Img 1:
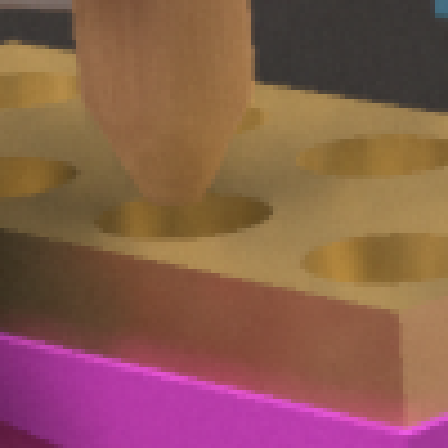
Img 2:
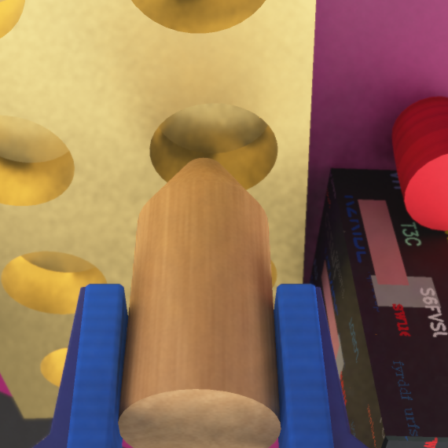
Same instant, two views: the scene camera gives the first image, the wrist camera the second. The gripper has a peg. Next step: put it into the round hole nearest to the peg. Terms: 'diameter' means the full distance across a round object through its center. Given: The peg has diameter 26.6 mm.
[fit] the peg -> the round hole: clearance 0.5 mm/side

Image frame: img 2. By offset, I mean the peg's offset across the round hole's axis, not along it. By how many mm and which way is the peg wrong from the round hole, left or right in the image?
2.1 mm left
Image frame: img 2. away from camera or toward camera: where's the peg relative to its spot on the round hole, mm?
away from camera, 4.2 mm
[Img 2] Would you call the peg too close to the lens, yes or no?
No
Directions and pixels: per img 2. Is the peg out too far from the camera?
Yes
